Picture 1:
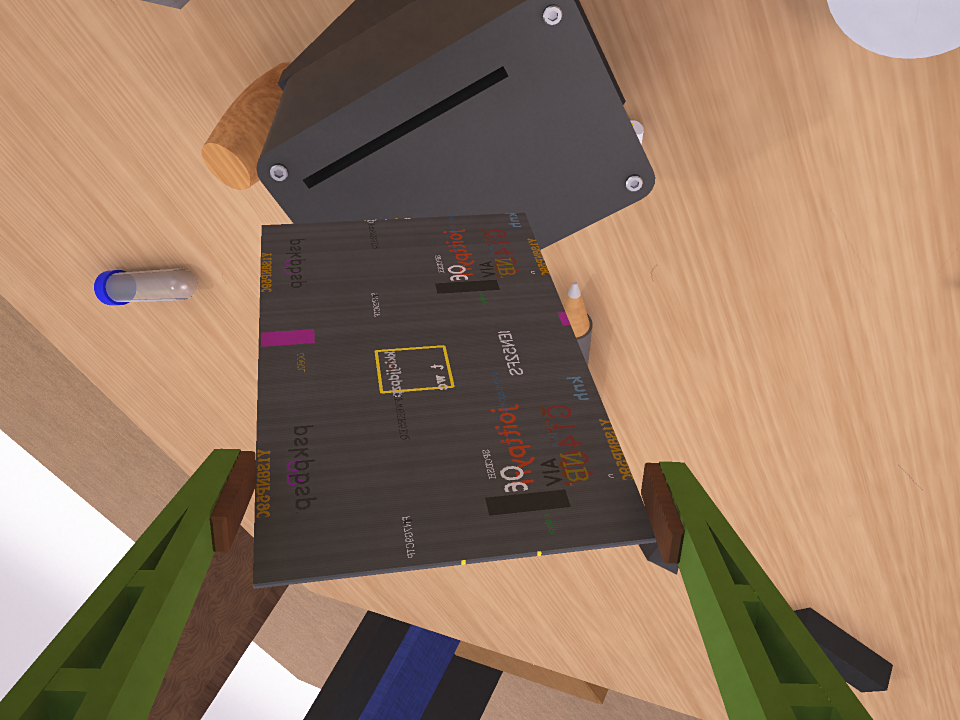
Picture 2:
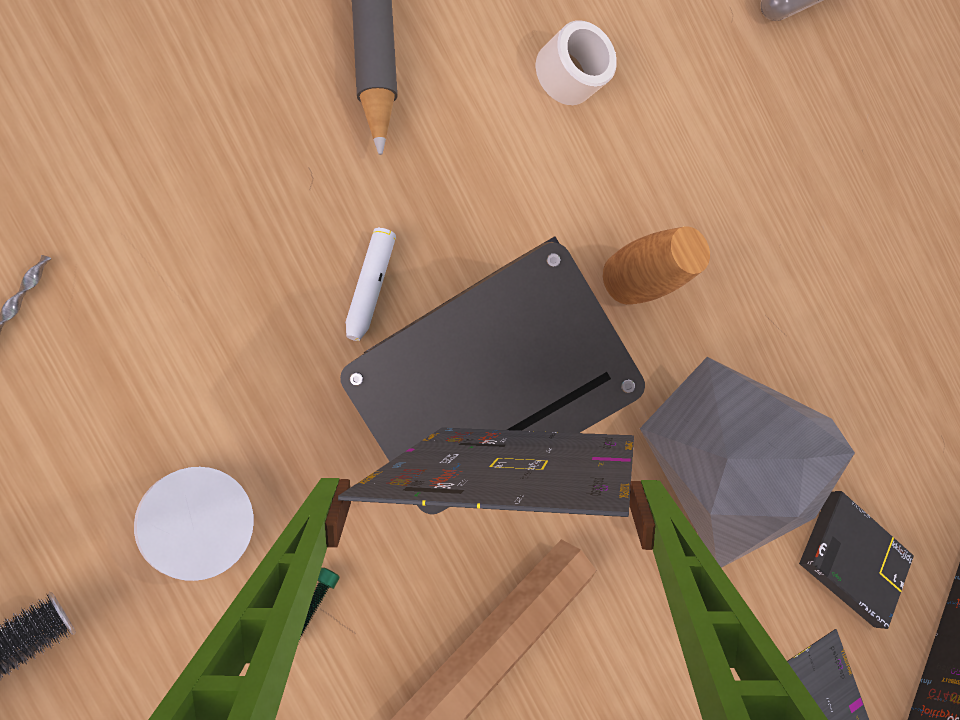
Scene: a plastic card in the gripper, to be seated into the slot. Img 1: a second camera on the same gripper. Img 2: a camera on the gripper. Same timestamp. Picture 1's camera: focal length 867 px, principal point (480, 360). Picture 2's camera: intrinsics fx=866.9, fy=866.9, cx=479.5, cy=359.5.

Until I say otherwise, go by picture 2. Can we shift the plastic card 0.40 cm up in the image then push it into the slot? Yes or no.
No. That move goes the wrong way. Swing the plastic card's tail end 7° right and 4° down in the image, pivoting on its tip. Roll it 31° counterclockwise, as seen from its tail end. Move the plastic card 0.40 cm down in the image. Then slide it straight in.
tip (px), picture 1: (396, 220)
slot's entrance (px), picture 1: (402, 129)
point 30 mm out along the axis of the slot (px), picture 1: (399, 185)
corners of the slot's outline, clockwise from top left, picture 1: (302, 179), (503, 65), (508, 76), (308, 188)
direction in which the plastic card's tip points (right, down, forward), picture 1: [-0.17, -0.65, 0.74]
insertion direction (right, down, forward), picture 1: [-0.05, -0.60, 0.80]
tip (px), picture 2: (536, 432)
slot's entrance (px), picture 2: (533, 418)
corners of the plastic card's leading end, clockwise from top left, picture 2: (446, 427), (628, 435), (628, 438), (446, 430)
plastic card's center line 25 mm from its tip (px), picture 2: (523, 448)
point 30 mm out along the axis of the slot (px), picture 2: (533, 440)
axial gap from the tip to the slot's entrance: 3.79 cm
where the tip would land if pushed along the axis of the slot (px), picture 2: (535, 406)
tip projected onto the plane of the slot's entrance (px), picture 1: (400, 145)

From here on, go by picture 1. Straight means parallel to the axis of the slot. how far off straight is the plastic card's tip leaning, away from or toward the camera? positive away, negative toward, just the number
-3°

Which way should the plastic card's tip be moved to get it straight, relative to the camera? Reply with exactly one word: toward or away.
away
